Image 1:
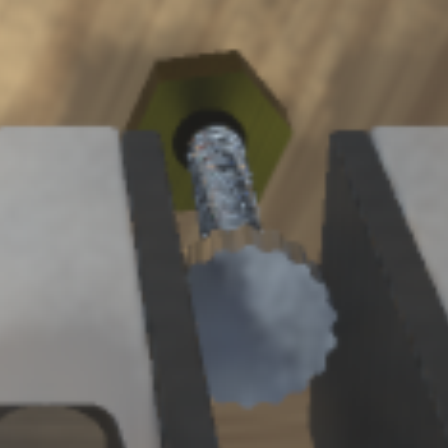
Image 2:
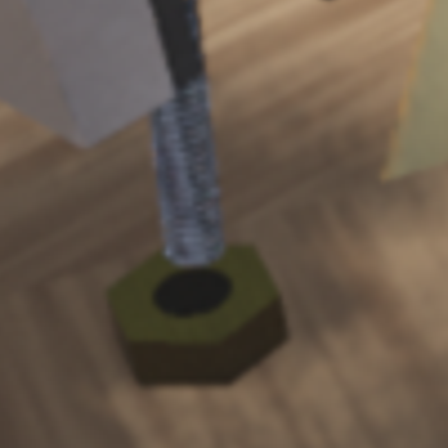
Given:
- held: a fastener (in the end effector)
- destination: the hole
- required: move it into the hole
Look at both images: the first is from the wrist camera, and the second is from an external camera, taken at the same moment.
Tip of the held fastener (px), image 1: (215, 151)
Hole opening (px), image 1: (209, 142)
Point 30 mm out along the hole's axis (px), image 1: (261, 376)
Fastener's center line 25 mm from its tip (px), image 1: (245, 312)
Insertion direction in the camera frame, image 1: [0.02, -0.28, 0.96]
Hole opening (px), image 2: (192, 292)
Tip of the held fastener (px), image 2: (195, 249)
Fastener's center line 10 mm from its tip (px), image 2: (182, 130)
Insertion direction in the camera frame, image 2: [0.05, 0.78, 0.63]
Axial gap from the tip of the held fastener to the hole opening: 4 mm
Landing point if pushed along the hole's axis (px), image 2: (206, 300)
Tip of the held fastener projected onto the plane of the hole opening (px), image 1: (209, 124)
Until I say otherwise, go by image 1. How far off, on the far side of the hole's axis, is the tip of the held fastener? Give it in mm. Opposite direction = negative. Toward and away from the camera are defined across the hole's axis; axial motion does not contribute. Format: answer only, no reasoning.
-1
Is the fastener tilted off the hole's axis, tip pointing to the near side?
No
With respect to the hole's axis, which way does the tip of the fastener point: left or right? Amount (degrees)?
Right, 1 degree
